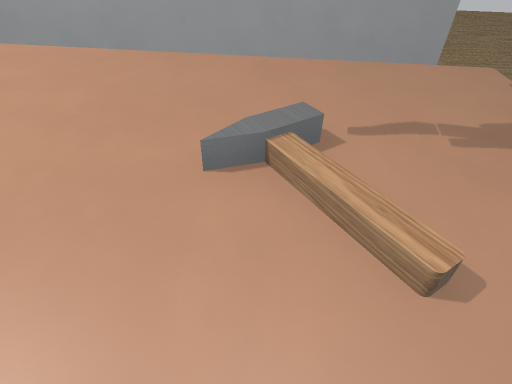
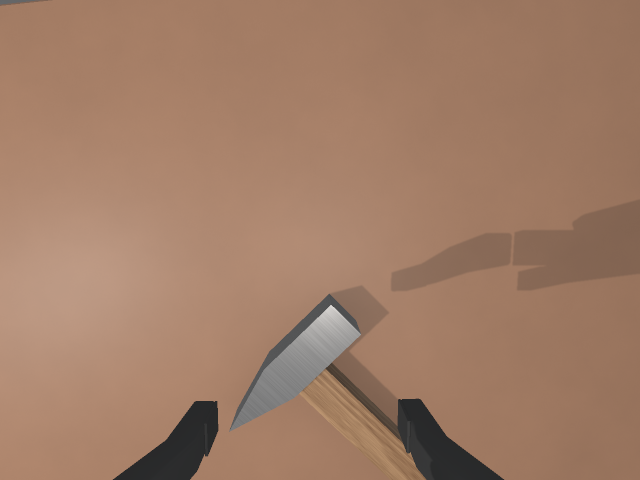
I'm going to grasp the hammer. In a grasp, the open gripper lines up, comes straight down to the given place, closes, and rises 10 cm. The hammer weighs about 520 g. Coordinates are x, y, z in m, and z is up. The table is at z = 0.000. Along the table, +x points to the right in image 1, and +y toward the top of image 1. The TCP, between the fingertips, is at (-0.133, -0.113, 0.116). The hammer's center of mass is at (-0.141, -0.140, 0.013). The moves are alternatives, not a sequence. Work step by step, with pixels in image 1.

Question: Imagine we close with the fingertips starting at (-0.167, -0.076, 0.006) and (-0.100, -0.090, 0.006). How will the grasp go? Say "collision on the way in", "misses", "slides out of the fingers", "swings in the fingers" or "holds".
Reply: Open fingertips: (246, 110) and (317, 118)
Their height above the table: 0.006 m
Way in: clear.
Between the pads: nothing. They close 0.006 m to the side of it.
Answer: misses

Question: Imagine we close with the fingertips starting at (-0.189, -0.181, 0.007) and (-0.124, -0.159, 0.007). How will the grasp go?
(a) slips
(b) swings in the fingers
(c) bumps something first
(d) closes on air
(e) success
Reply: Open fingertips: (212, 174) and (299, 158)
Their height above the table: 0.007 m
Way in: a finger hits the hammer at (306, 148).
Answer: c
